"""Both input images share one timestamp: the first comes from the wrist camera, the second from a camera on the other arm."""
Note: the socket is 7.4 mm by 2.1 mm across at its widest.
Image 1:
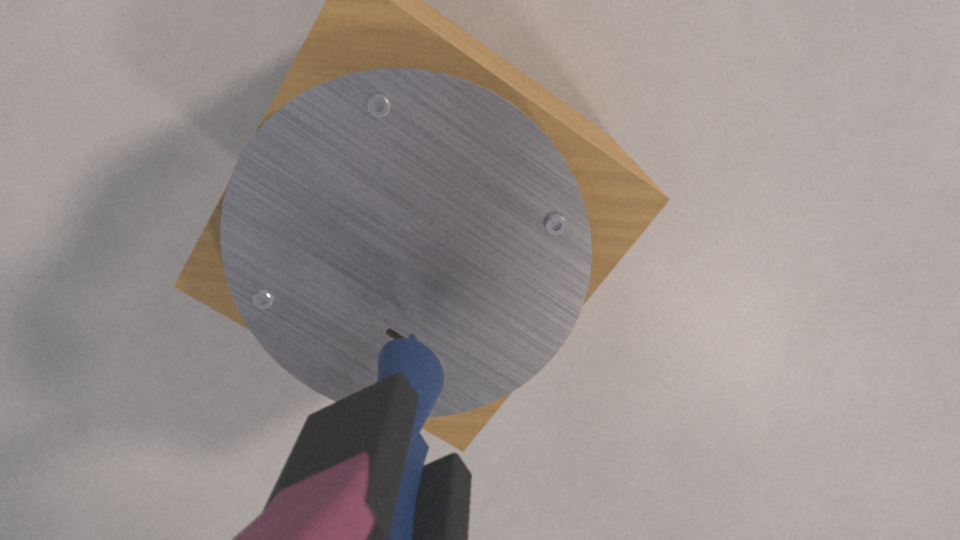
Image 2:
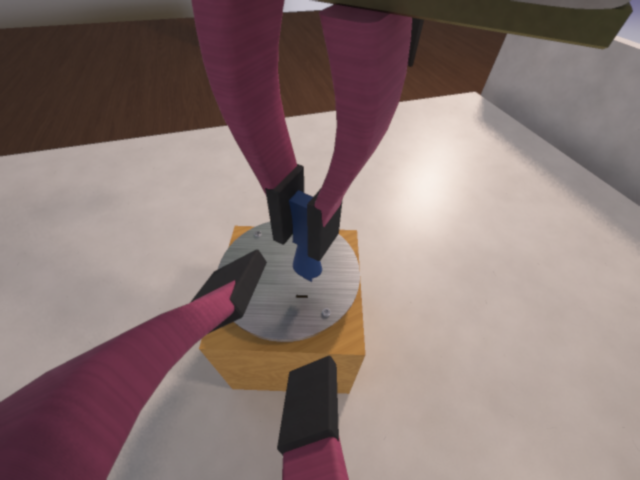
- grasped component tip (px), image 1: [417, 344]
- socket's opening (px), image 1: [399, 337]
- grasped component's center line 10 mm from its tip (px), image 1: [412, 365]
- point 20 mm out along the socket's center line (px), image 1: [386, 378]
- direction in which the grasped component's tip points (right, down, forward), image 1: [0.03, -0.37, 0.93]
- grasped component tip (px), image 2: [307, 279]
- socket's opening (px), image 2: [301, 296]
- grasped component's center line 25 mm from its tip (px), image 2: [307, 253]
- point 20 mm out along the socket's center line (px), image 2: [300, 278]
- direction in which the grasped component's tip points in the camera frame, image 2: [-0.02, 0.64, 0.77]
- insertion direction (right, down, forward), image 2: [-0.02, 0.64, 0.77]
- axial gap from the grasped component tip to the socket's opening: 9.5 mm
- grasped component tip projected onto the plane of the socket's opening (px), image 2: [307, 287]
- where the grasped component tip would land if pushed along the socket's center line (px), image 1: [422, 326]
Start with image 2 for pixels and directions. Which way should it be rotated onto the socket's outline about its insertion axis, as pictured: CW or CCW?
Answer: CCW
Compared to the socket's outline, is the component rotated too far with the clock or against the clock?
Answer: with
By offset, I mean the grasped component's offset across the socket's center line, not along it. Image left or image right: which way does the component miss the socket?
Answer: Image right
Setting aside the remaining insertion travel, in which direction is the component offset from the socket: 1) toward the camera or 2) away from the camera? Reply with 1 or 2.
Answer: 2
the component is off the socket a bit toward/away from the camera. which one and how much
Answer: away, 5.9 mm
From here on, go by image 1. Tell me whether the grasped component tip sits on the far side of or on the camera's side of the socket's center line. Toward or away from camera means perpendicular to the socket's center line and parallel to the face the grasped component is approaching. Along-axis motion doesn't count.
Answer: camera's side
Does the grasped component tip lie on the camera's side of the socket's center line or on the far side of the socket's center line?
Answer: camera's side
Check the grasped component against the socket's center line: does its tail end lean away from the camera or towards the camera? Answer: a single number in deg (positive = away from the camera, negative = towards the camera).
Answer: 0
